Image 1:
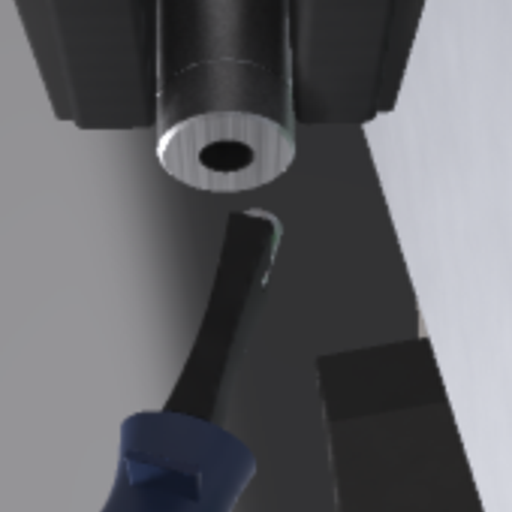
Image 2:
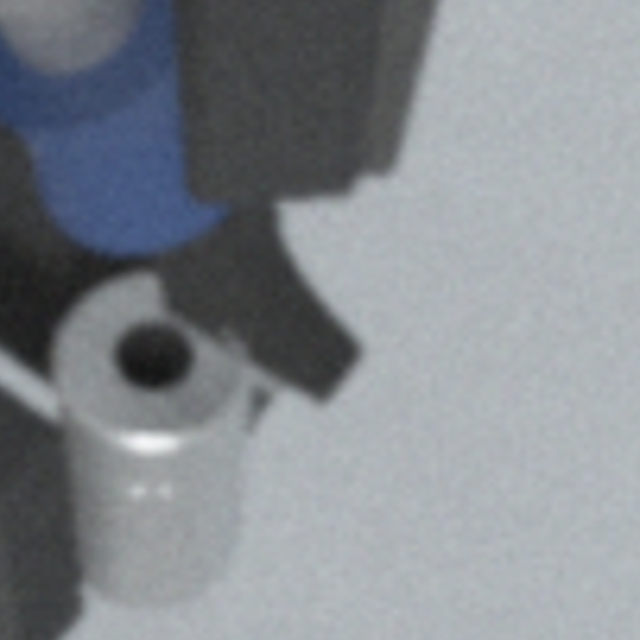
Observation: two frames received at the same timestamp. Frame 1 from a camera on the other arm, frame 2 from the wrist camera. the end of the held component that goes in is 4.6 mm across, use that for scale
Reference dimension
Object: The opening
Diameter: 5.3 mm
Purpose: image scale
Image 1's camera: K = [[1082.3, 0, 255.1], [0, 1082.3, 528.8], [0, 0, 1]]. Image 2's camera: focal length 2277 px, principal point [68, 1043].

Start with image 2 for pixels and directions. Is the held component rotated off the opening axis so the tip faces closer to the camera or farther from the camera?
Farther

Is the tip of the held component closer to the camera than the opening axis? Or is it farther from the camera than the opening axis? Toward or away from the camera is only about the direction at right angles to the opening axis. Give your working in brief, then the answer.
Image 2: tip at [281, 361], opening at [153, 356]
Image 1: tip at [261, 223], opening at [226, 156]
Let g be the gap along the axis, d the offset away from image 2's camera, and s the offset to the right in image 2
s ≈ 8.5 mm
In image 2 it looks -0.3 mm out along the axis: 0.55 g + 0.83 d - 0.04 s = -0.3
In image 1 it looks 6.8 mm out along the axis: 0.84 g - 0.32 d + 0.44 s = 6.8
Solving: g = 2.9 mm, d = -1.9 mm
So: Closer
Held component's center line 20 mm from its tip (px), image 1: [210, 380]
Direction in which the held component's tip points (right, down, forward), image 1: [0.25, -0.88, 0.39]
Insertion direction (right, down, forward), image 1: [-0.03, -0.97, 0.24]
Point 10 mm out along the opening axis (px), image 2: [155, 265]
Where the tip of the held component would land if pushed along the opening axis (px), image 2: [278, 386]
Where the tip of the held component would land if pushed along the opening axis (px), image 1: [260, 198]

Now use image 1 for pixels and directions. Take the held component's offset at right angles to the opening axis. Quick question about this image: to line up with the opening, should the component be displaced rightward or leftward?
It should be displaced leftward.

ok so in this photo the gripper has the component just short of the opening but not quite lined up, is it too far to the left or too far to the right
too far to the right
